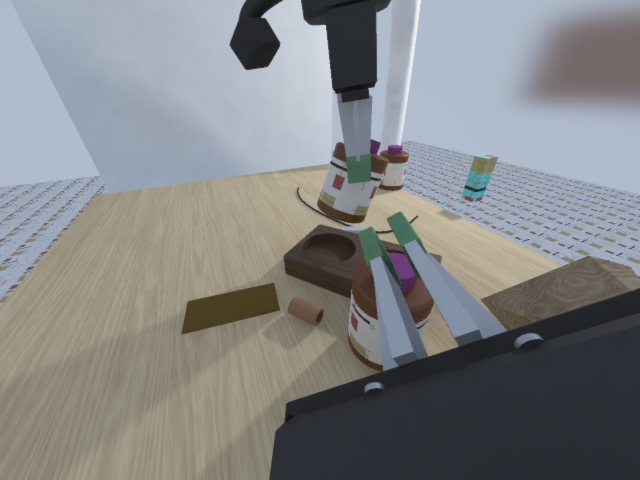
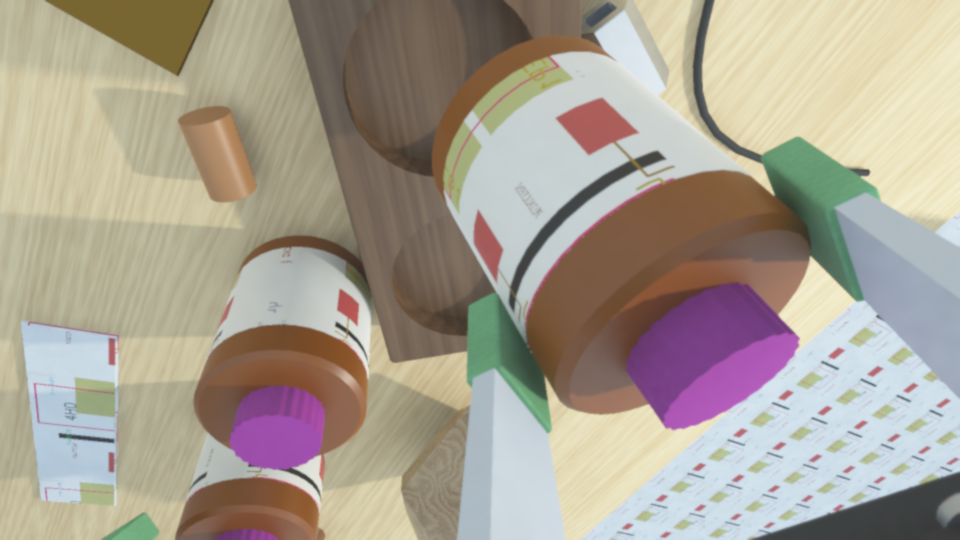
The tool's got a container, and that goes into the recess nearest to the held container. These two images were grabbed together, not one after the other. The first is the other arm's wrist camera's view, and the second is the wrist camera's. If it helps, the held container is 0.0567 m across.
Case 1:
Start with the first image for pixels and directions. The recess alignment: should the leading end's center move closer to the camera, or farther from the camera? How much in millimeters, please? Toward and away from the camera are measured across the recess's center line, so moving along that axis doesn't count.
Closer, 16.3 mm
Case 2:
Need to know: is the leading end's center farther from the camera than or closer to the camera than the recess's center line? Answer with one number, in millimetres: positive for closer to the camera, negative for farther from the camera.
-16.3
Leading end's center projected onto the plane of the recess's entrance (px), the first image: [338, 239]
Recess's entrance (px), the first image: [329, 247]
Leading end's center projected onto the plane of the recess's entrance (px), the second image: [506, 90]
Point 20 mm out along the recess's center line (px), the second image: [449, 111]
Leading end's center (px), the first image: [340, 212]
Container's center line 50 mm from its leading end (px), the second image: [631, 262]
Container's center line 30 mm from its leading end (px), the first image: [349, 187]
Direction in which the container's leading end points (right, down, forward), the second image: [-0.39, -0.69, 0.61]
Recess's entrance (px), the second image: [444, 88]
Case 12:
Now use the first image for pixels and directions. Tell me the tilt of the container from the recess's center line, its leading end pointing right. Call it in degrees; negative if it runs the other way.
-18
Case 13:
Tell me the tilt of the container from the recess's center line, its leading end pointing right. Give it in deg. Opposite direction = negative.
-18
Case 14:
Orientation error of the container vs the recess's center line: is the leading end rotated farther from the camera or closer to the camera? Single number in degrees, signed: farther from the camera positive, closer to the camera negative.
-8
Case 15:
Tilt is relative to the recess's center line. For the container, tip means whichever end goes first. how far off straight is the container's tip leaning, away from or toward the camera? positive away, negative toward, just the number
-8°
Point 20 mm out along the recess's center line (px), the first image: [329, 232]
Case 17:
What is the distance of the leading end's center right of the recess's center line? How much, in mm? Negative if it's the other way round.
11.7
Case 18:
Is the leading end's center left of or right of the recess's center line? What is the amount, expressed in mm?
Right, 11.7 mm
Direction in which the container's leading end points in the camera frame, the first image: [-0.30, 0.86, 0.41]
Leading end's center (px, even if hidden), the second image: [528, 136]
